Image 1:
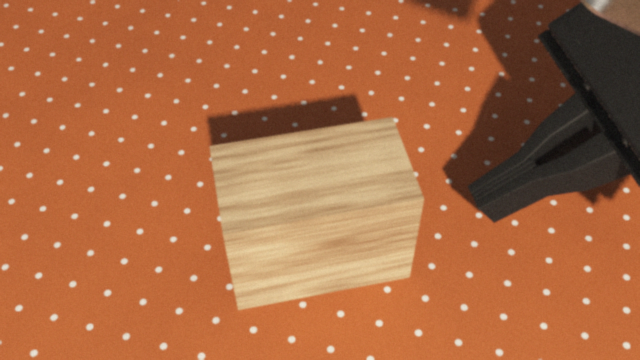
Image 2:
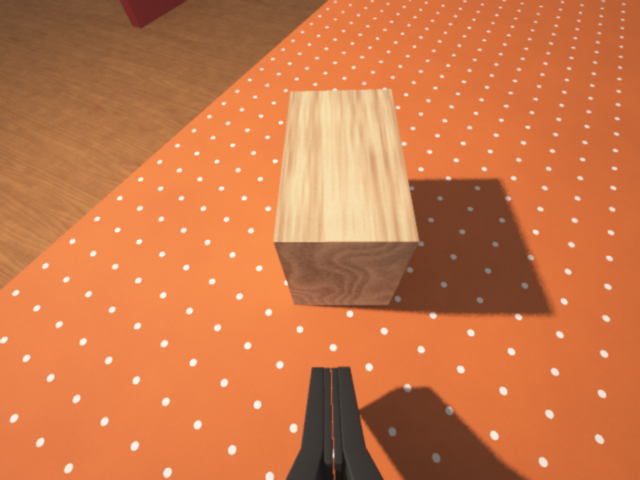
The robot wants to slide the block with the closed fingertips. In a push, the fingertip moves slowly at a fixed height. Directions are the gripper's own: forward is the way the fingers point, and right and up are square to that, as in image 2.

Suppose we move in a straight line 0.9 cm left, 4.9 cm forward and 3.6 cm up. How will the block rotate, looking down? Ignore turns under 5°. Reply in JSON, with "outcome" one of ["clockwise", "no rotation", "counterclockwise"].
{"outcome": "clockwise"}

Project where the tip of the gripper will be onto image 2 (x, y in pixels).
[309, 246]

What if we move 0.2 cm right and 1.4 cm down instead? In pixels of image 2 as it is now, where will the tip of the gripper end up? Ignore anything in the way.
[338, 411]

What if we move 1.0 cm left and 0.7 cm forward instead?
[306, 371]
